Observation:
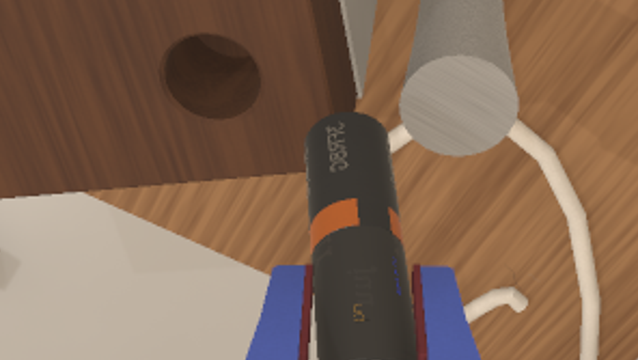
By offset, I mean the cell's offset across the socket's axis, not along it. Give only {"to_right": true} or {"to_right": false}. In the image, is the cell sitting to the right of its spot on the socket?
{"to_right": true}
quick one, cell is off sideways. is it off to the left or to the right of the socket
to the right
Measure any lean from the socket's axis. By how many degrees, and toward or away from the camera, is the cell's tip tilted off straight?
5 degrees, toward the camera.
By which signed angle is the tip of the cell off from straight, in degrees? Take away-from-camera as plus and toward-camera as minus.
-5°
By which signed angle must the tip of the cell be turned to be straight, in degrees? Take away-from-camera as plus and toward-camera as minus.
+5°
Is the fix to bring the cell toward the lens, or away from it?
Toward the lens, 2.9 mm.
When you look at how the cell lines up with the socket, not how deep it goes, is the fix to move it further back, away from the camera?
No
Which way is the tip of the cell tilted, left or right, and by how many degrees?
Left, 11 degrees
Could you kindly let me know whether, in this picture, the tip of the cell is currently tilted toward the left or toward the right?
The tip is tilted toward the left.
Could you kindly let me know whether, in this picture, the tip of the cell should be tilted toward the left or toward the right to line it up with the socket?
The tip should be tilted toward the right.
